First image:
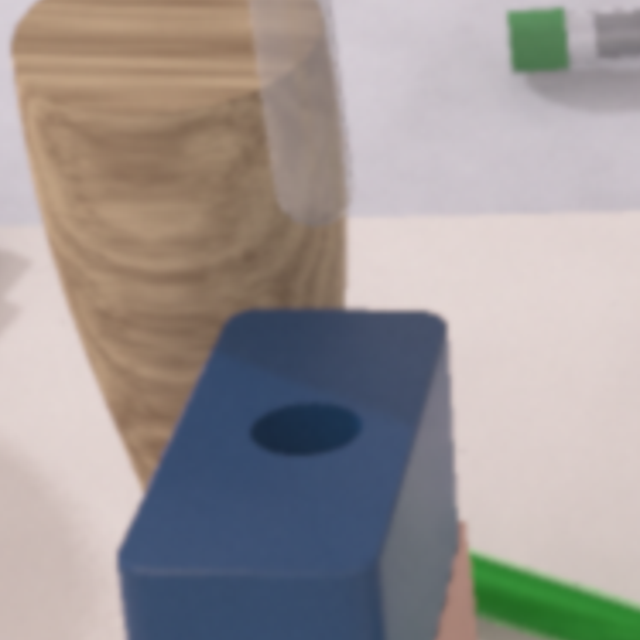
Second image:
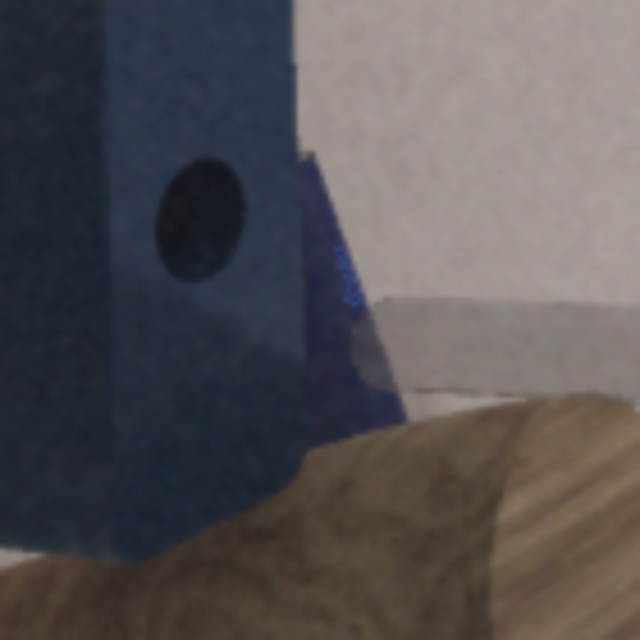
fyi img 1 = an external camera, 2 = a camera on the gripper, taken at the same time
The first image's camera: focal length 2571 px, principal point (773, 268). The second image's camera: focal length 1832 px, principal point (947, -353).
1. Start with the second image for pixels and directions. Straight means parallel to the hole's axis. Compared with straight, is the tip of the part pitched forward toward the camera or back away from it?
The tip is pitched forward toward the camera.

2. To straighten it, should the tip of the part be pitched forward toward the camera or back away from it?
The tip should be pitched back away from the camera.

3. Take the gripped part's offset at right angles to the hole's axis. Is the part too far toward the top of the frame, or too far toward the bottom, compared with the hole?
Too far toward the bottom

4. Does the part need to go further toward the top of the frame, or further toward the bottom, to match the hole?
Further toward the top

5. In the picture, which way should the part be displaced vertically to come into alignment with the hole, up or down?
Up
